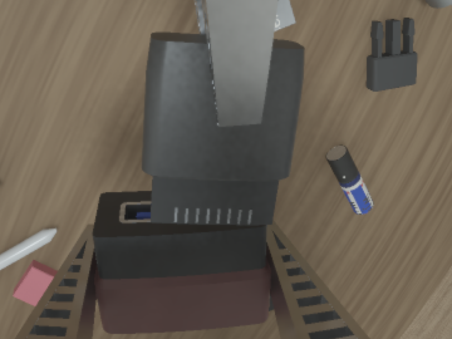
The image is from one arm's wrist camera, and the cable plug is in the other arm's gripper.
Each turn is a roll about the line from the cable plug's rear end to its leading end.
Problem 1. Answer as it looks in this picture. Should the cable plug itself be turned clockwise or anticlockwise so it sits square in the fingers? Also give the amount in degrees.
1° anticlockwise
